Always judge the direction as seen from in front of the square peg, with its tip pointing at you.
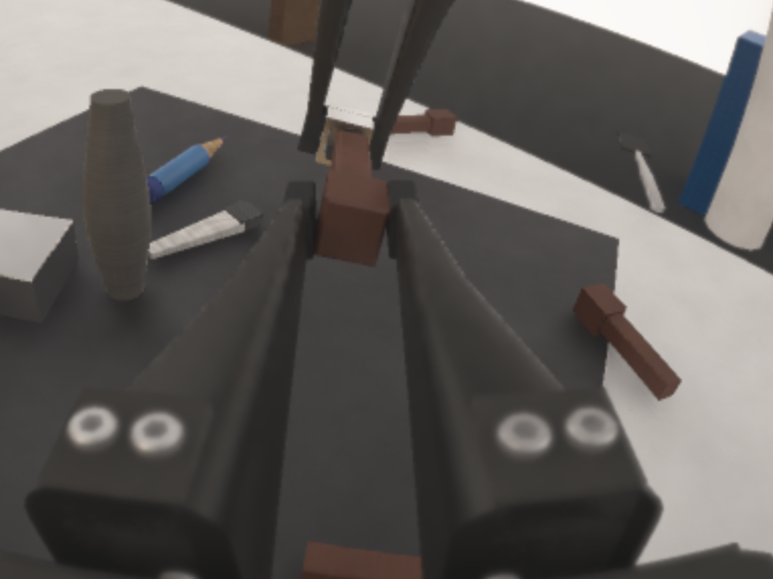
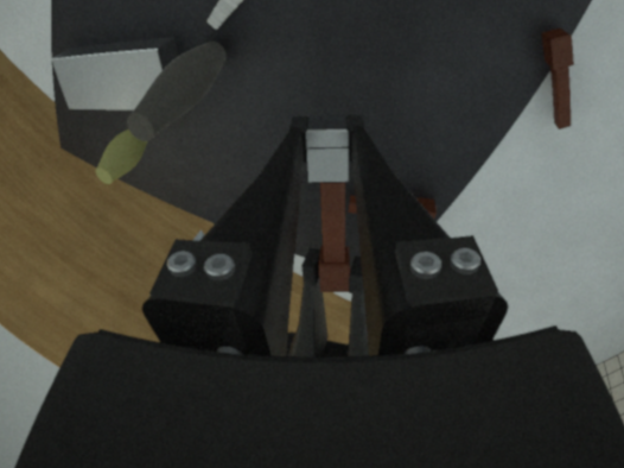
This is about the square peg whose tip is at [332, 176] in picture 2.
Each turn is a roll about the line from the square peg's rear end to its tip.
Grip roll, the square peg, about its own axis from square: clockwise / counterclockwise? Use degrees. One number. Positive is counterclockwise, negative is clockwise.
13.7
